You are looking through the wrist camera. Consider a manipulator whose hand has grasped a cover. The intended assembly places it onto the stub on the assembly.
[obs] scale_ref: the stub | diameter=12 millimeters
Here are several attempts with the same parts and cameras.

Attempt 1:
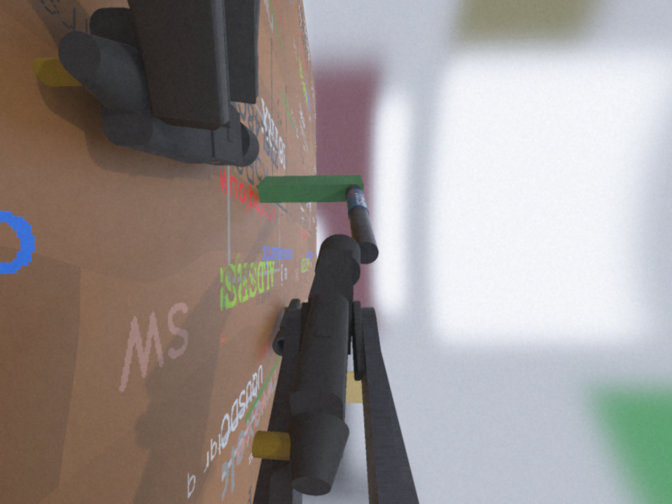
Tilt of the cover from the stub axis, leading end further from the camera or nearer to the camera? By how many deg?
2.3 degrees nearer
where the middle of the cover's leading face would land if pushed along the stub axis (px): (339, 250)

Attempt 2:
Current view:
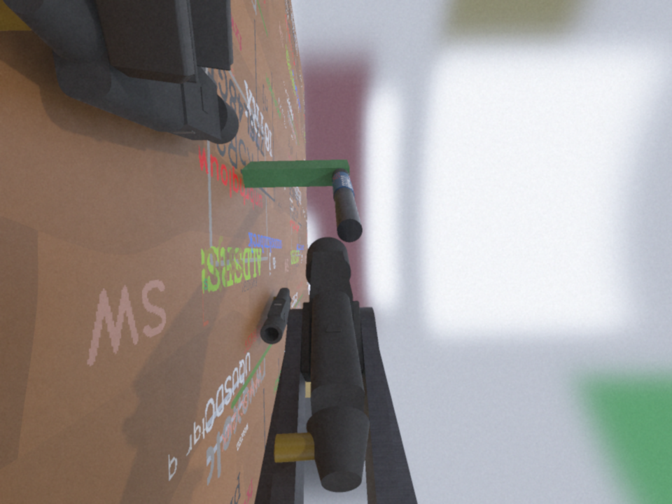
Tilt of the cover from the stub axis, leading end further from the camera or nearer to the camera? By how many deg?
0.2 degrees further
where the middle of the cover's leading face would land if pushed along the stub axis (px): (327, 251)

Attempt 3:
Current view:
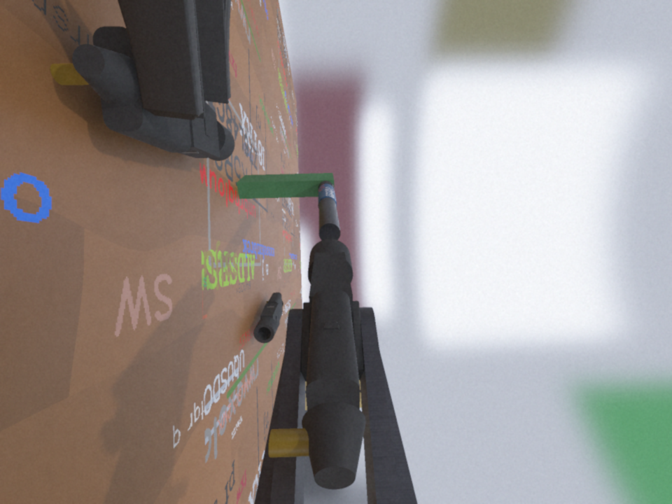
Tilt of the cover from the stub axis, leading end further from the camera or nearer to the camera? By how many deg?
0.3 degrees nearer
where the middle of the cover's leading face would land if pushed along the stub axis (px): (328, 236)

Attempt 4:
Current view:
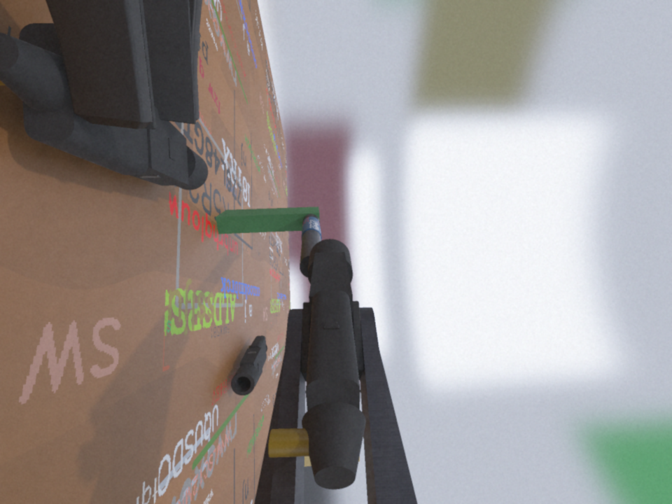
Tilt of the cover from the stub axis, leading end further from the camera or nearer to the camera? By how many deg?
7.7 degrees nearer
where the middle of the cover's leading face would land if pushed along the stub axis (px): (329, 255)

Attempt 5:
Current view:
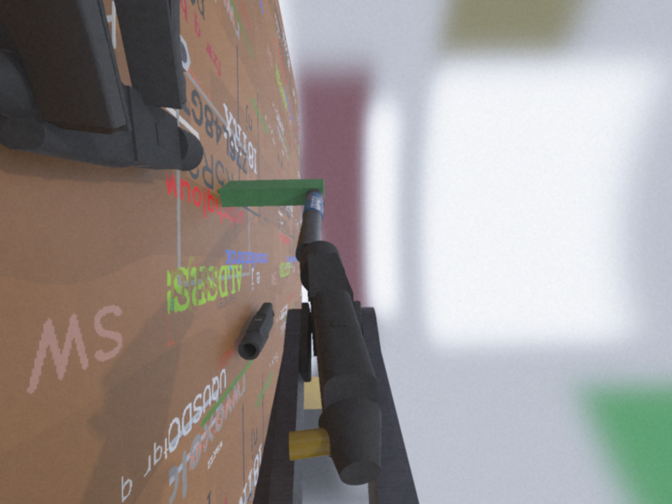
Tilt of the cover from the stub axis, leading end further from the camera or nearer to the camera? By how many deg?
1.8 degrees further
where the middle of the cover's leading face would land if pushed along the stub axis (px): (319, 255)

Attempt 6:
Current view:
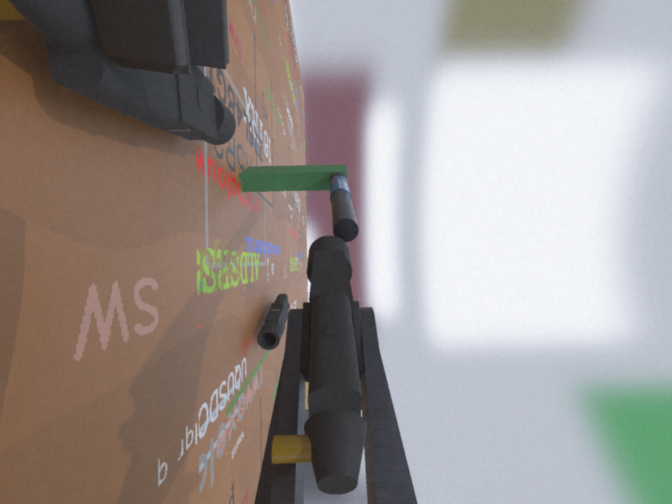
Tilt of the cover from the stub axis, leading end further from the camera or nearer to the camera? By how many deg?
2.8 degrees nearer
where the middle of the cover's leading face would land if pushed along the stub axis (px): (328, 250)

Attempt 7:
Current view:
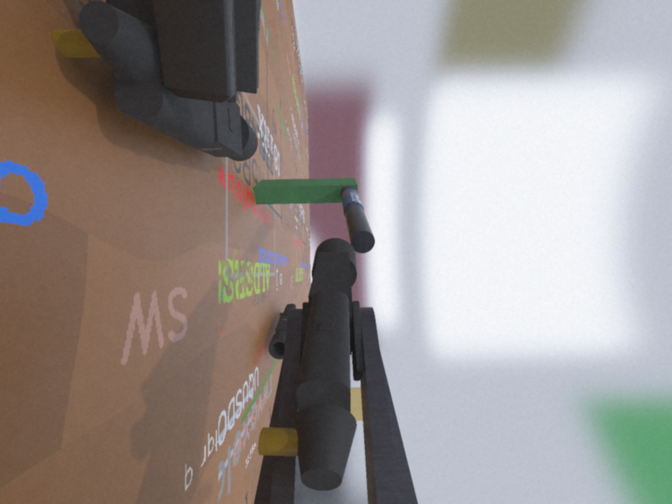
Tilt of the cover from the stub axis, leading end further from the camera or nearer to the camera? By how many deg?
2.1 degrees nearer
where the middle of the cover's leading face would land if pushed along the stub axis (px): (334, 250)

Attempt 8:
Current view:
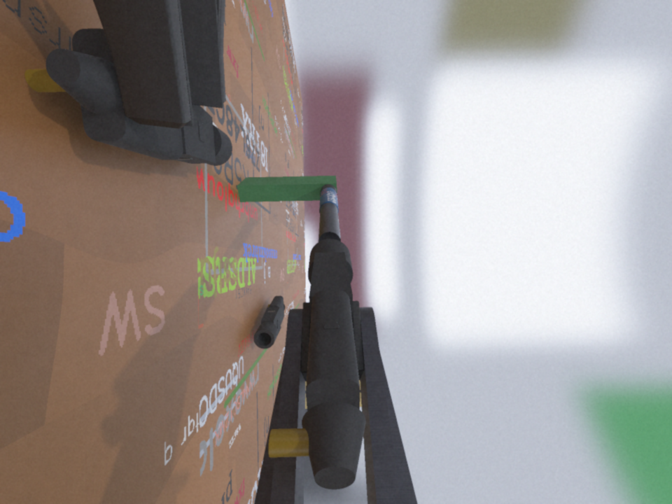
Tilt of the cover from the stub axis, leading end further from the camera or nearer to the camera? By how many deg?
0.0 degrees
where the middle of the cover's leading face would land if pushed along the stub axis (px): (329, 242)
